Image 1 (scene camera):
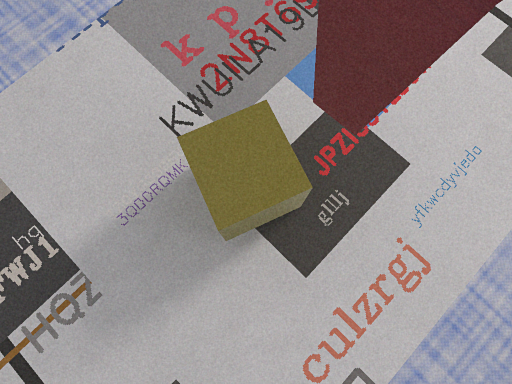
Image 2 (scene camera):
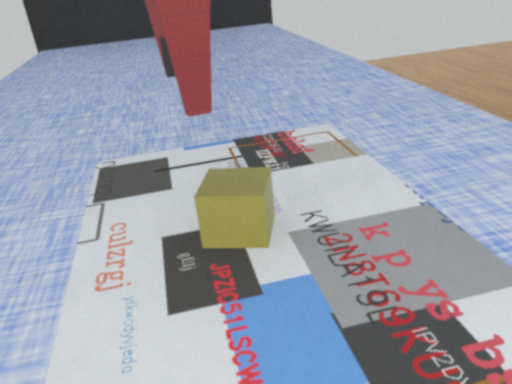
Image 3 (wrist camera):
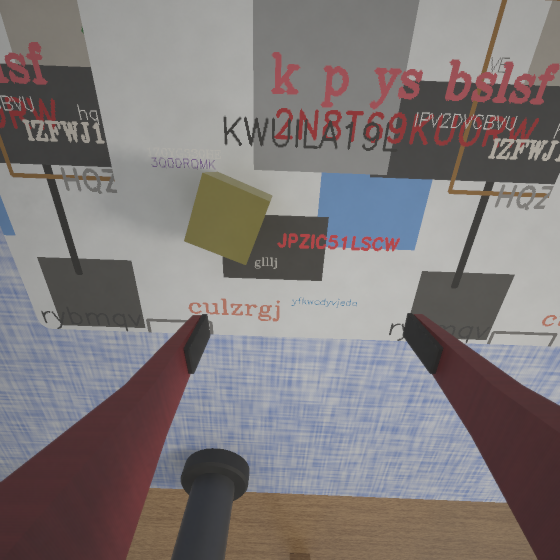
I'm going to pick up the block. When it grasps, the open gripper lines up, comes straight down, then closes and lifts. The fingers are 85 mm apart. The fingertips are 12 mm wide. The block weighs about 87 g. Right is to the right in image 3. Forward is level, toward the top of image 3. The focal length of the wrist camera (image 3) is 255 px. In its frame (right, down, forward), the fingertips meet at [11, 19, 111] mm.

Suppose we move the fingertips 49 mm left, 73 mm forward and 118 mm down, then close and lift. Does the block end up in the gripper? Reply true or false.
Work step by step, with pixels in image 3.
Open fingertips: [174, 154] and [287, 152]
Their height above the table: 6 mm
Way in: clear.
Between the pads: nothing. They close 7 mm to the side of it.
Answer: false
